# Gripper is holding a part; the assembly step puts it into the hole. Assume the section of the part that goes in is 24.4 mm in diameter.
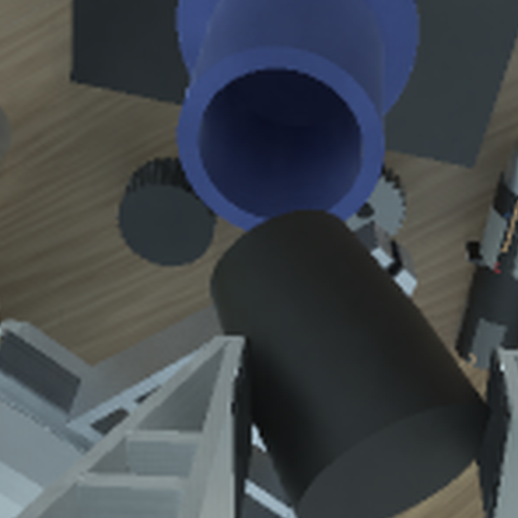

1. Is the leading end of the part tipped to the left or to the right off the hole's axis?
left
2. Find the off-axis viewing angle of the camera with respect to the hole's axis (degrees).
28 degrees
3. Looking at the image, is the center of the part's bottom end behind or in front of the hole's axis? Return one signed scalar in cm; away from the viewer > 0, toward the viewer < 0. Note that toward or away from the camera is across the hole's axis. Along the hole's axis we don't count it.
0.0
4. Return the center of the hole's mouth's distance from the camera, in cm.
15.7 cm
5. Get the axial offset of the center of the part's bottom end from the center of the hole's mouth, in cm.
3.0 cm
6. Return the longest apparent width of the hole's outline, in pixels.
167 px
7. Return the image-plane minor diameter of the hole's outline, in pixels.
150 px
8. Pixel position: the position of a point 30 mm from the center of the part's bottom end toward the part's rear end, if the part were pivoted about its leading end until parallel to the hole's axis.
(262, 423)
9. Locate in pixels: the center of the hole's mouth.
(281, 149)
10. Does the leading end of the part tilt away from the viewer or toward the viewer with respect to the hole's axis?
toward
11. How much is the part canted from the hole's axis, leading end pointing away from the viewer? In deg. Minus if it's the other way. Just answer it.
-14
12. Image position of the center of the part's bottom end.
(281, 266)
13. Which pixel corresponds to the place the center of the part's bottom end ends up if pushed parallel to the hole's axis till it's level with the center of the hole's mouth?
(296, 154)
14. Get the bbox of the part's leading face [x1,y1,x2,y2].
[209, 209, 350, 318]
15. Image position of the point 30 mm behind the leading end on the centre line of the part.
(386, 452)
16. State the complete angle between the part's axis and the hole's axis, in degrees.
32 degrees
